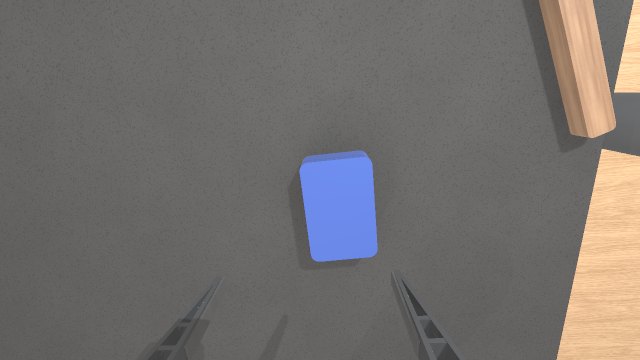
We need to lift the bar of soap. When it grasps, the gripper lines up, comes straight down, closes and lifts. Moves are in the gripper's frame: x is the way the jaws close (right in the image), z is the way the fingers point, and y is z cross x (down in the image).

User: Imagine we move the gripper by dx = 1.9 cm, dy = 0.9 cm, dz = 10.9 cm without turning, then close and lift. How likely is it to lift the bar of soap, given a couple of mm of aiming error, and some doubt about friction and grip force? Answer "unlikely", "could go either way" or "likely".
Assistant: likely

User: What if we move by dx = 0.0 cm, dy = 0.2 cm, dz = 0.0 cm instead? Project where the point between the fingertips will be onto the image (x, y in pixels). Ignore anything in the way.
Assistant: (308, 284)

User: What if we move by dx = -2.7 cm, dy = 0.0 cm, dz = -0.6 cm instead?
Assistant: (237, 290)
